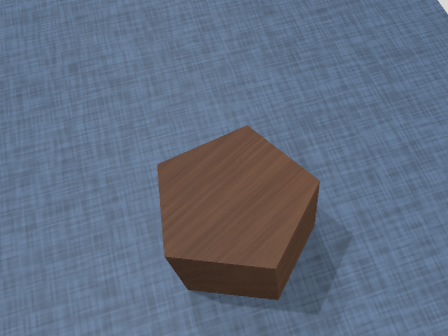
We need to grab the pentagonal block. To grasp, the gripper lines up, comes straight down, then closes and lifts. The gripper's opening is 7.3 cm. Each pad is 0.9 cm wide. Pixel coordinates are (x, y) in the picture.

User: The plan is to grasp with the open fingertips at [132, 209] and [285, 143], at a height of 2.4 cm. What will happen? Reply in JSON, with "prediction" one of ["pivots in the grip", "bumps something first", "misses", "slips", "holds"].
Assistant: {"prediction": "holds"}
